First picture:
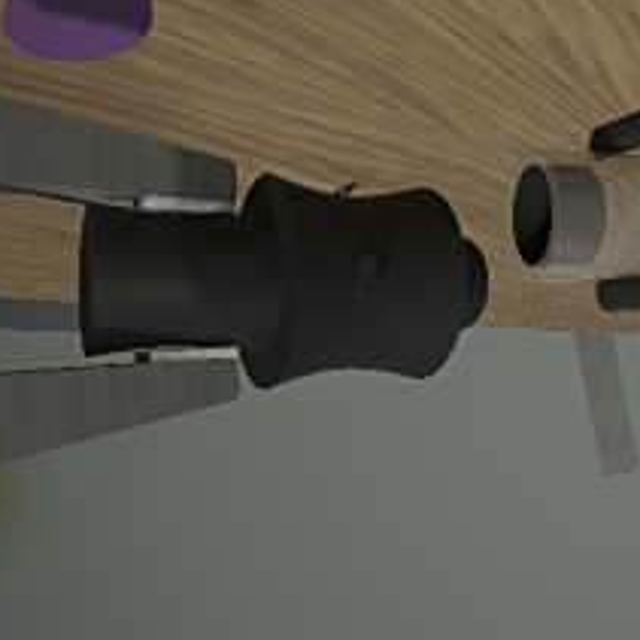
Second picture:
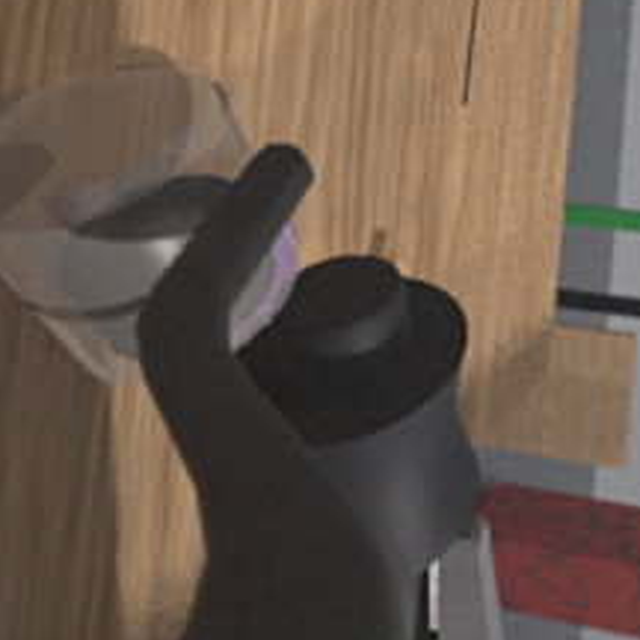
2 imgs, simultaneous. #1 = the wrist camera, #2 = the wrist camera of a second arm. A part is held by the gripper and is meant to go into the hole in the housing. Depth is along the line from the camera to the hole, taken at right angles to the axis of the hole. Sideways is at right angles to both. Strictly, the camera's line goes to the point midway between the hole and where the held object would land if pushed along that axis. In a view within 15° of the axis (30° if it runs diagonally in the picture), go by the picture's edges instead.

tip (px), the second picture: (338, 289)
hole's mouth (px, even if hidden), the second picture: (193, 291)
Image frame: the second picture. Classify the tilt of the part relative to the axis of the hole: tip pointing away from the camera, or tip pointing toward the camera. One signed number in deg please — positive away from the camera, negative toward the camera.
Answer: 10
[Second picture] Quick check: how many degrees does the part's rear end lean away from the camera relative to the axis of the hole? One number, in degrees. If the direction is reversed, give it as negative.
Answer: -10
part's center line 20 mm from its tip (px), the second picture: (357, 410)
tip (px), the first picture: (463, 283)
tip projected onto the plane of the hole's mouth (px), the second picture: (315, 237)
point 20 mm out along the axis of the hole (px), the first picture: (413, 216)
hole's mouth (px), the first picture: (531, 215)
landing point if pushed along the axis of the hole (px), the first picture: (517, 281)
